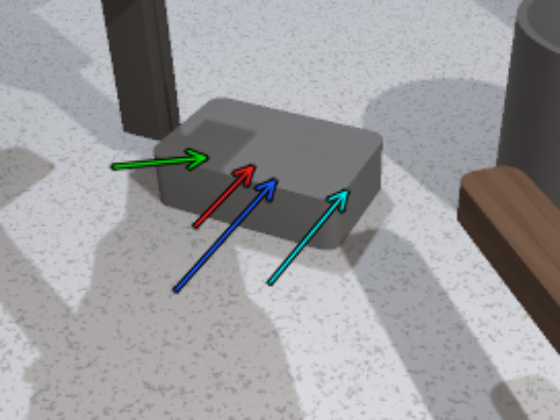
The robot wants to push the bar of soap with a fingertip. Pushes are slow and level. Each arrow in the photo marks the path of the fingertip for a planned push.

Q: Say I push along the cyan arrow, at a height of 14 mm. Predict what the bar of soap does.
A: It slides, and turns counterclockwise by about 25° (seen from above).
